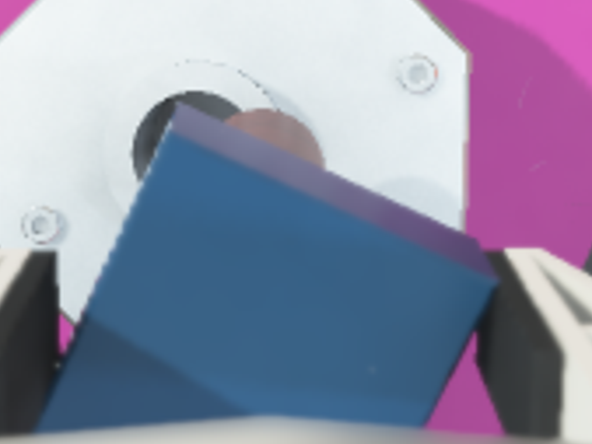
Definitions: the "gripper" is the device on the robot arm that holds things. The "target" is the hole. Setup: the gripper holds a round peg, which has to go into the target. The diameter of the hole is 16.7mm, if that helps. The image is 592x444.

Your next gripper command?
Swing the round peg's rear end 7 degrees up in the image, pivoting on its leading end. Move the round peg 8.9 mm left and 0.8 mm up in the image. Then push it straight in.
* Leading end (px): [262, 170]
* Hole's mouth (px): [195, 154]
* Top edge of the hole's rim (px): [195, 90]
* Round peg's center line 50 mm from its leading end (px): [259, 276]
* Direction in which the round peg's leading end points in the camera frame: [0.00, -0.21, 0.98]
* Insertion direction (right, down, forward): [0.01, -0.10, 0.99]
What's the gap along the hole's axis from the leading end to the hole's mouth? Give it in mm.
Hard to tell from nearly end-on: probably 0 to 18 mm. A look from the side would settle it.
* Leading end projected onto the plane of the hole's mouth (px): [263, 160]
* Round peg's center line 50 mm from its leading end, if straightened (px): [253, 215]
